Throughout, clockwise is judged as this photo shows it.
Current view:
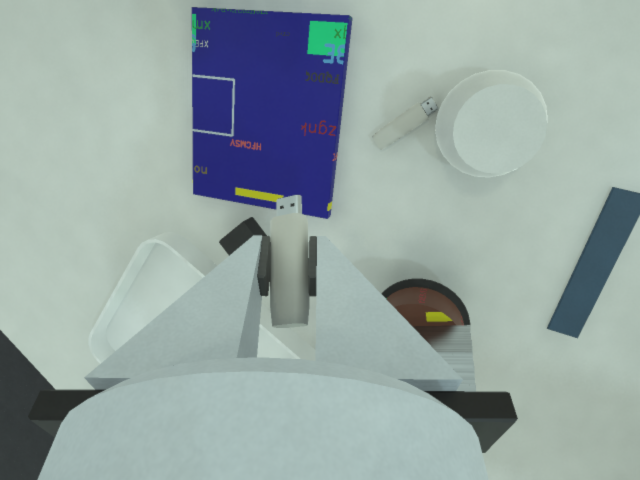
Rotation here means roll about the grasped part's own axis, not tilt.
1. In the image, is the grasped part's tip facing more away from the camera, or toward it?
Away
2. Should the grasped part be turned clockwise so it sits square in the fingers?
Yes
